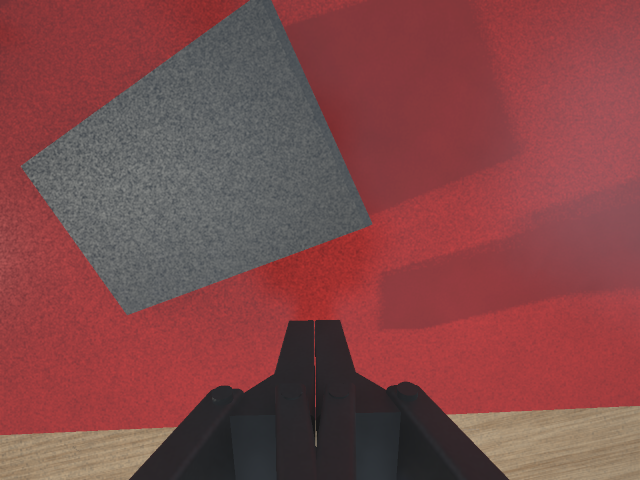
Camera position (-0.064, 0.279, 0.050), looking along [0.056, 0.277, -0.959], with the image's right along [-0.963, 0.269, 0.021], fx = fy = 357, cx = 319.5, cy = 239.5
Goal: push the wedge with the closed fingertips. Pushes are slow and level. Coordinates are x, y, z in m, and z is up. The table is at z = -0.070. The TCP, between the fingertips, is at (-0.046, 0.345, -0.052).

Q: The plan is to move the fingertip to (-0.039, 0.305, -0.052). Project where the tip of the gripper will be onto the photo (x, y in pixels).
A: (256, 244)

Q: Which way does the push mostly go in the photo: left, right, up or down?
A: up

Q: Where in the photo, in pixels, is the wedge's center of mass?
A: (222, 171)

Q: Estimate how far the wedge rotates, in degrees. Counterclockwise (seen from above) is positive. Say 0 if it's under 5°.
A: 0

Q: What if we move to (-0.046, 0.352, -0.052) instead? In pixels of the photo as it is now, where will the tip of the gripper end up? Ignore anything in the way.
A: (320, 369)

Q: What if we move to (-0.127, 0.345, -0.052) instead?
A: (562, 288)

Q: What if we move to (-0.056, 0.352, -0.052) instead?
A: (351, 361)

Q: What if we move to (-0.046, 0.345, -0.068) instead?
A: (314, 326)

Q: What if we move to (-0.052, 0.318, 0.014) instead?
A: (305, 470)
